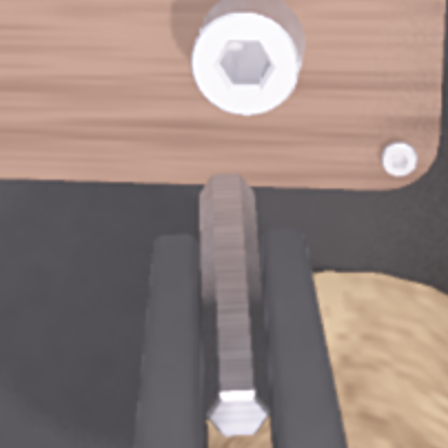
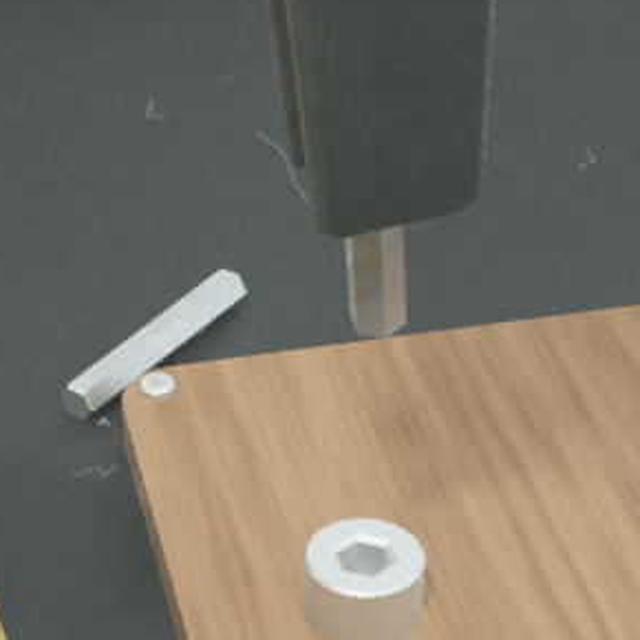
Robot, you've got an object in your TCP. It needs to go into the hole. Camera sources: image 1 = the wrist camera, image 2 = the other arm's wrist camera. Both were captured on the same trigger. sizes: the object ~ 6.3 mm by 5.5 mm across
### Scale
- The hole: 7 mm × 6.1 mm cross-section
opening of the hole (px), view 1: [244, 66]
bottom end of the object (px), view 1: [226, 192]
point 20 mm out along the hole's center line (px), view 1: [223, 129]
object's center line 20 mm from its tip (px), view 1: [232, 299]
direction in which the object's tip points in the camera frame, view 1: [-0.02, -0.64, 0.77]
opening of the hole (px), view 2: [364, 554]
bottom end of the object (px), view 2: [378, 321]
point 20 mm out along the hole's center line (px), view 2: [370, 423]
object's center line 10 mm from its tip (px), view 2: [374, 255]
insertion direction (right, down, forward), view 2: [0.07, 0.77, 0.64]
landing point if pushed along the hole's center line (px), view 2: [366, 568]
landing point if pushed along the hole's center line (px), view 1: [263, 69]
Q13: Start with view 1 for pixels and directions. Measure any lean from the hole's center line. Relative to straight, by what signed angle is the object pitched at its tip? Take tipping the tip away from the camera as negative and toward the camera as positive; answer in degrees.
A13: +4°
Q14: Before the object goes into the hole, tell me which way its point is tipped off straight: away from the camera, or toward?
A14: Toward
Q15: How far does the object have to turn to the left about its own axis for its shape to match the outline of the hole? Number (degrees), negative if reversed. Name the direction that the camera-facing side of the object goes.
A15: 0
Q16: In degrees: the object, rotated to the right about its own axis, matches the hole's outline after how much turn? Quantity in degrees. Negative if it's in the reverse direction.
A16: 0
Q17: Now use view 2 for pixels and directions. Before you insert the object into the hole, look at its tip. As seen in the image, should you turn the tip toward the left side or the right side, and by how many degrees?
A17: The left side, 4 degrees
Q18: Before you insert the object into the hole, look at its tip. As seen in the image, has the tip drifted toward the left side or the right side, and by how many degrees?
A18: The right side, 4 degrees
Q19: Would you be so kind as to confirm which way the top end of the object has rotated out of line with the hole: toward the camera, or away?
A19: Toward
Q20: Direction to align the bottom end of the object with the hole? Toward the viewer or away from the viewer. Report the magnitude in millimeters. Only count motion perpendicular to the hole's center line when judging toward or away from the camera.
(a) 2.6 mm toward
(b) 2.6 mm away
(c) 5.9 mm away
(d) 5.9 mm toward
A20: b
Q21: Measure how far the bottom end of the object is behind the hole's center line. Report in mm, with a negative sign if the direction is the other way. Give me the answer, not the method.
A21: -2.6
